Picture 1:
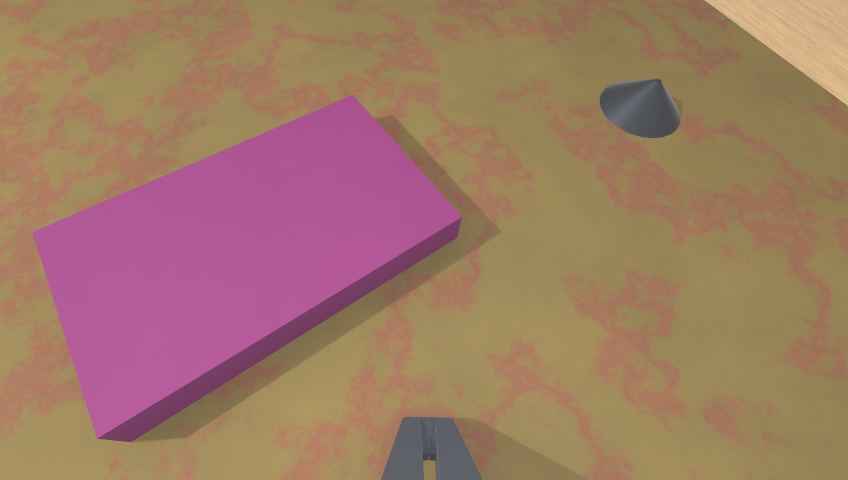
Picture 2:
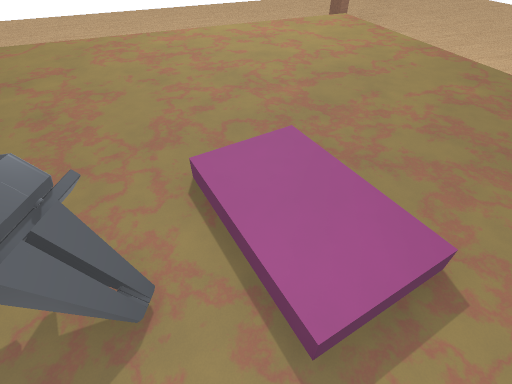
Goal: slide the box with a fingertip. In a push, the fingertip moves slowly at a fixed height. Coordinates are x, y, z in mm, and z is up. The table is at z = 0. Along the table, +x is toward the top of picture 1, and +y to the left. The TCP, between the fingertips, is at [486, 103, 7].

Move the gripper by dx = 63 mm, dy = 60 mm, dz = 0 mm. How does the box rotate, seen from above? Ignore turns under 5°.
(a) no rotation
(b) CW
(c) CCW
a

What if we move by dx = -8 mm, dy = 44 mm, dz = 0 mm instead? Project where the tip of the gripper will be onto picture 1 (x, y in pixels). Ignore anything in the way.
[312, 442]

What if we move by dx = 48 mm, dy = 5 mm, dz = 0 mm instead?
[415, 304]

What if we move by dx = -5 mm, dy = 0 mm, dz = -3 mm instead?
[427, 436]

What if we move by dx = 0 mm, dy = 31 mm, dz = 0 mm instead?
[347, 420]

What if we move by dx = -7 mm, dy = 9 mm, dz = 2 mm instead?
[405, 439]
